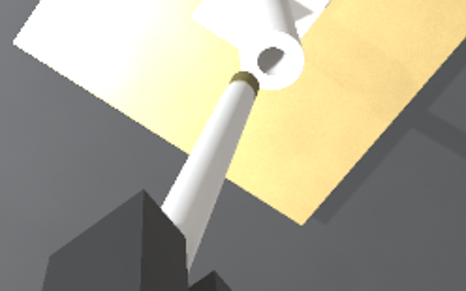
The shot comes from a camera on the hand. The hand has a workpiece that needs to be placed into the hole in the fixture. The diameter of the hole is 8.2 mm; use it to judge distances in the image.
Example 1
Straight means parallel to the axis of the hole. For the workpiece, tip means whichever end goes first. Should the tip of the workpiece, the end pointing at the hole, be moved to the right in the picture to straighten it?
No
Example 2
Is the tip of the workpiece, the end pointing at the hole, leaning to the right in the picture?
Yes
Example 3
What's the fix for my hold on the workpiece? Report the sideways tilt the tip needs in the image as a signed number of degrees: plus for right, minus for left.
-8°
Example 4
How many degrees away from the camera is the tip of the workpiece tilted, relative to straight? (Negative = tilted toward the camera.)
12°
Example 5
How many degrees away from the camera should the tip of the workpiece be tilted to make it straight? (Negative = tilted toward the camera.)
-12°
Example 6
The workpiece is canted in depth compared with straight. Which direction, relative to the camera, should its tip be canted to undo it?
Toward the camera
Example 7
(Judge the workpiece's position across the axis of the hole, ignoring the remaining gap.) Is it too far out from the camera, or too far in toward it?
Too far out from the camera, 2.0 mm.
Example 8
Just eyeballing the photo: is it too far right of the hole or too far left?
It's too far left.
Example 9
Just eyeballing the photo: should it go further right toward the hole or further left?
It should go further right.
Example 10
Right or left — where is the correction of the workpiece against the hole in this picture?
Right
